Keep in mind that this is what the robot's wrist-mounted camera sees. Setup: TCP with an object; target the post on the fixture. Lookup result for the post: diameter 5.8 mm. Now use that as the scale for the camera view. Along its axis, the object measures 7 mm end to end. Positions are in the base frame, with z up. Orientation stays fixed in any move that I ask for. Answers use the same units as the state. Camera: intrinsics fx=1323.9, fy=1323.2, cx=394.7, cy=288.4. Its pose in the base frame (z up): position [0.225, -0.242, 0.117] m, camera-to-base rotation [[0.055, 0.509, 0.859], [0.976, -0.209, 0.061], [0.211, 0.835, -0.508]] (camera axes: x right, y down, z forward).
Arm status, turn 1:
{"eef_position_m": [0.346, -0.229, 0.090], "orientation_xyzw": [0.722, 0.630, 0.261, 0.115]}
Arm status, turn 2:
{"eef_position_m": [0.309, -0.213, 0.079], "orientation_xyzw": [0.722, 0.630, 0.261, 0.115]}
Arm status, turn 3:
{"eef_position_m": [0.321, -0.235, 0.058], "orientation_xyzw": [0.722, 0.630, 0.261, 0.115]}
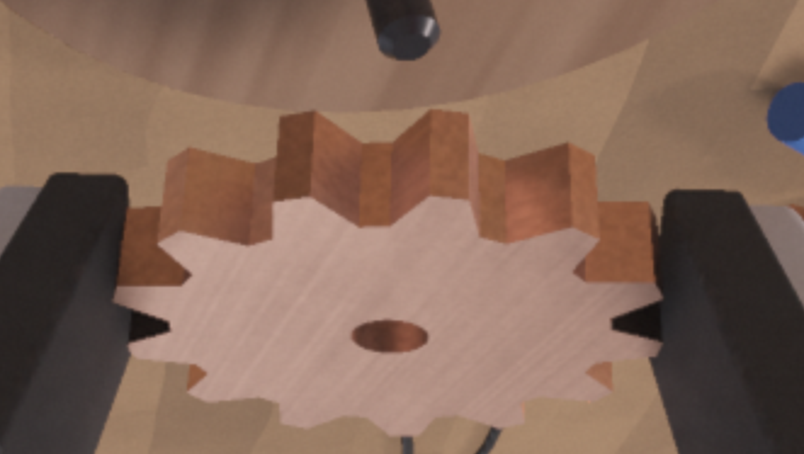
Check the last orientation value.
[0.722, 0.630, 0.261, 0.115]
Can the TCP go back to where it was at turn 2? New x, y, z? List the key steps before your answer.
Now at [0.321, -0.235, 0.058]
Move by [-0.012, 0.022, 0.021]
x: 0.321 - 0.012 = 0.309
y: -0.235 + 0.022 = -0.213
z: 0.058 + 0.021 = 0.079
=> [0.309, -0.213, 0.079]
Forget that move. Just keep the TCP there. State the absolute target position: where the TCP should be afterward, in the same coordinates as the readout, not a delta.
[0.321, -0.235, 0.058]
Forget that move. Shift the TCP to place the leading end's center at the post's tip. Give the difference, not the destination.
[-0.004, 0.006, -0.019]
